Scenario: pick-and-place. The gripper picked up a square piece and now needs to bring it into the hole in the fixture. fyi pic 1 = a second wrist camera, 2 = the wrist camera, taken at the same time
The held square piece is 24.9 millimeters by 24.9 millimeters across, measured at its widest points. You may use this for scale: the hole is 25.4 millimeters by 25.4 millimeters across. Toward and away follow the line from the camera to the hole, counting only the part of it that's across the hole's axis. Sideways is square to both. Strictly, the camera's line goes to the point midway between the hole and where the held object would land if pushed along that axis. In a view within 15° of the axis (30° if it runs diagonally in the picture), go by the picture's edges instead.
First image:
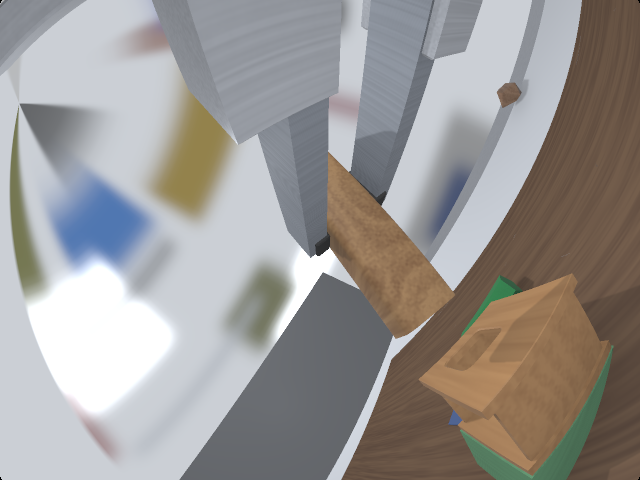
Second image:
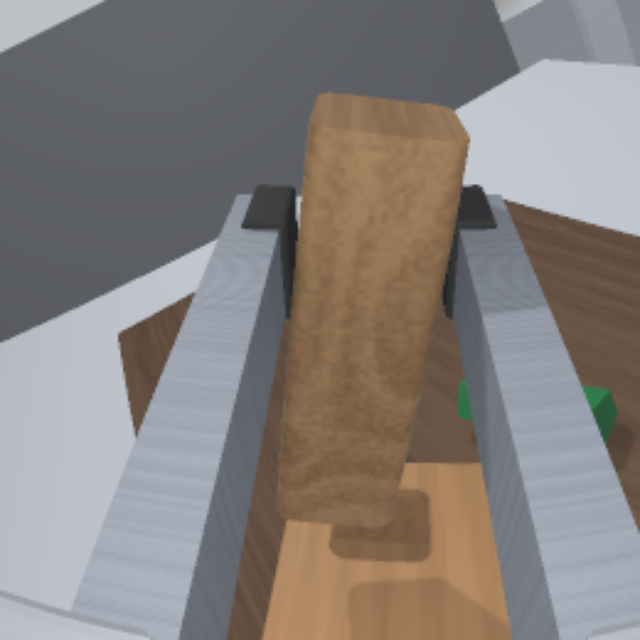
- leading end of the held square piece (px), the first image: [424, 318]
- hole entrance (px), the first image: [472, 347]
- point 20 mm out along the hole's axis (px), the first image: [447, 316]
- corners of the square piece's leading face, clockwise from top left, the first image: [394, 339], [435, 306], [458, 292], [409, 334]
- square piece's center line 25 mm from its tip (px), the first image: [388, 270]
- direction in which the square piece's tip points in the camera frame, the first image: [0.53, 0.74, -0.42]
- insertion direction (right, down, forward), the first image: [0.60, 0.72, -0.34]
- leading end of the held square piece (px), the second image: [335, 484]
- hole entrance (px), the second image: [382, 522]
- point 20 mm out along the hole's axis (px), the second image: [386, 480]
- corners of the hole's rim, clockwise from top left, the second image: [339, 484], [429, 488], [431, 561], [329, 556]
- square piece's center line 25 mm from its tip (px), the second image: [347, 408]
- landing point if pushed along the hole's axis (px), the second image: [335, 546]
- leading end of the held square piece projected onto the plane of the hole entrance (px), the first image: [465, 367]

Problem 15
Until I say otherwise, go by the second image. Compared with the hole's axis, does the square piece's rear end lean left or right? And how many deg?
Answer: 4.9° right

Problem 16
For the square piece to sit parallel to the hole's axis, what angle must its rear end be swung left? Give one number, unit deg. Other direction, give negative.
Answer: 4.9

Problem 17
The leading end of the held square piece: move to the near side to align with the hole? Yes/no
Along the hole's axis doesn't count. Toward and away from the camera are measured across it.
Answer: no

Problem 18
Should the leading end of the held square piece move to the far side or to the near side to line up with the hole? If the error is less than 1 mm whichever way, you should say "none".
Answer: far side

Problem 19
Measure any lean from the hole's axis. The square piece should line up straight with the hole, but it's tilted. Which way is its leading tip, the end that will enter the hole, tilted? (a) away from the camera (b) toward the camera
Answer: b

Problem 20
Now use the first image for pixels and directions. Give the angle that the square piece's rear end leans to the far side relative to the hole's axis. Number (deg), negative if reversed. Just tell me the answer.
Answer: 5.8

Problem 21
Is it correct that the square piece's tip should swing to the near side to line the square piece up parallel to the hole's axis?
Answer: no

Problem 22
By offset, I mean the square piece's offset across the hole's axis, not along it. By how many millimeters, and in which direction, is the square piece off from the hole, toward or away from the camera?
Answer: 12.5 mm toward the camera
